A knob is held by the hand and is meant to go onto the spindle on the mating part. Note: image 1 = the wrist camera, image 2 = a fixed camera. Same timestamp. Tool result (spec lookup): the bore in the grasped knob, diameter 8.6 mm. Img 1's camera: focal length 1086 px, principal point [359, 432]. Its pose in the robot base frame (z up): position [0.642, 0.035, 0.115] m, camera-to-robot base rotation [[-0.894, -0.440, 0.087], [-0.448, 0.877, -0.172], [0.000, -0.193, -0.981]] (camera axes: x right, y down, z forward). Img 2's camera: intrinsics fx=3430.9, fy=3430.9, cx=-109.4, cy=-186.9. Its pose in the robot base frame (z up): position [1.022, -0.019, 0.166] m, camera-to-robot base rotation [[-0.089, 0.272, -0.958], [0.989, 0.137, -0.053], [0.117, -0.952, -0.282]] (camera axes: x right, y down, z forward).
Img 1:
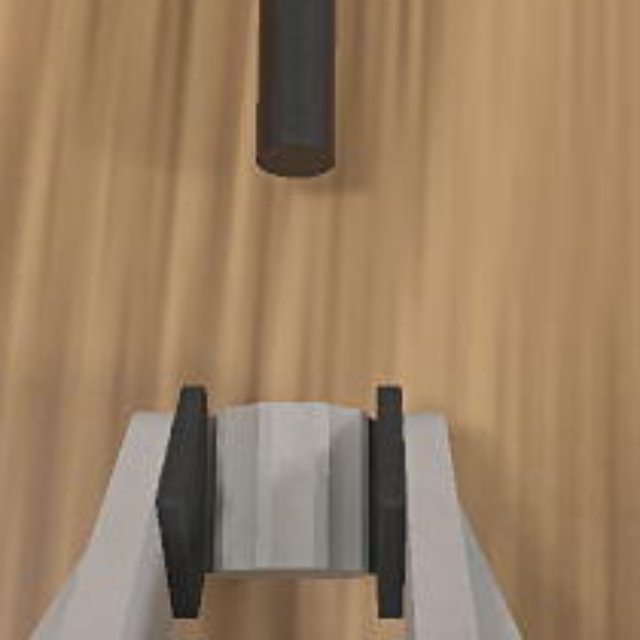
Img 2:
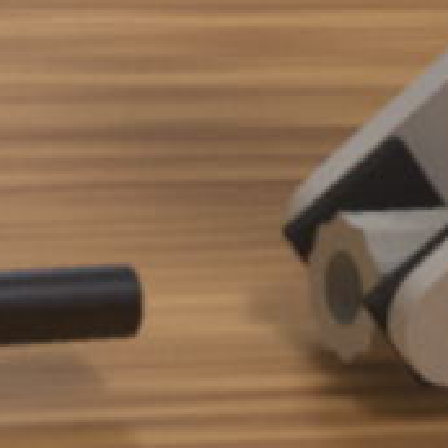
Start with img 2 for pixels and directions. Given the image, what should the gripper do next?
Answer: It's lined up and straight, so guide it straight on.
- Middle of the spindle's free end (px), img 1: [295, 161]
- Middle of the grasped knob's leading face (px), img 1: [292, 420]
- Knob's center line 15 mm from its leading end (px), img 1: [290, 573]
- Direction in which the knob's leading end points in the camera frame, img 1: [0.00, -0.98, 0.19]
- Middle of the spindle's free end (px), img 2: [127, 300]
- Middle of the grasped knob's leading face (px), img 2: [343, 287]
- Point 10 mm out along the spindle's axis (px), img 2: [207, 296]
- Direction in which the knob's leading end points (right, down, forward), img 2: [-0.92, 0.00, -0.38]
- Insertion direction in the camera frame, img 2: [-0.92, 0.00, -0.38]
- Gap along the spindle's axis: 27.4 mm
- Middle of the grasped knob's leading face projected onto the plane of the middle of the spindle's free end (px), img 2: [127, 300]
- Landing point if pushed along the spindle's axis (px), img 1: [295, 161]
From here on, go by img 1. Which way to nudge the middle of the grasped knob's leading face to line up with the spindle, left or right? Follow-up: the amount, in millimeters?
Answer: 0.0 mm
